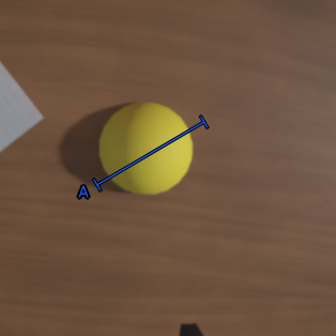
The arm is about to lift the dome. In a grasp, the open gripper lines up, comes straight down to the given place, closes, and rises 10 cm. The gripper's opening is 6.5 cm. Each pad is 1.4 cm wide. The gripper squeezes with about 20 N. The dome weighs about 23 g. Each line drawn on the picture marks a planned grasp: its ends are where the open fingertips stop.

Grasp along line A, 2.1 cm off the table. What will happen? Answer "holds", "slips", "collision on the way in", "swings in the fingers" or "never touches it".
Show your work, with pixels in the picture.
Open fingertips: [97, 184] and [204, 122]
Way in: clear.
The fingers overlap it by 0.5 cm from their tips.
They meet a corner or a slope.
That's too steep for friction to hold.
Answer: slips
